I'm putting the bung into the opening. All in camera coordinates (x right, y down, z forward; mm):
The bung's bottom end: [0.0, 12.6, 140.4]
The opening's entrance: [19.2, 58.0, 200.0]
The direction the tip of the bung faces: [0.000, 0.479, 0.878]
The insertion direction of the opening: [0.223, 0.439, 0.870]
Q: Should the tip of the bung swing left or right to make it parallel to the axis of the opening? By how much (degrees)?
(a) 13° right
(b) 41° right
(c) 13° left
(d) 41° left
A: a

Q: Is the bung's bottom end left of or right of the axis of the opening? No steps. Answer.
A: left

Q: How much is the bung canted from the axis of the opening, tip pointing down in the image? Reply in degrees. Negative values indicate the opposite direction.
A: 2

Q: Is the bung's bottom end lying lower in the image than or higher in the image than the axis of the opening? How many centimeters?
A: 1.37 cm higher
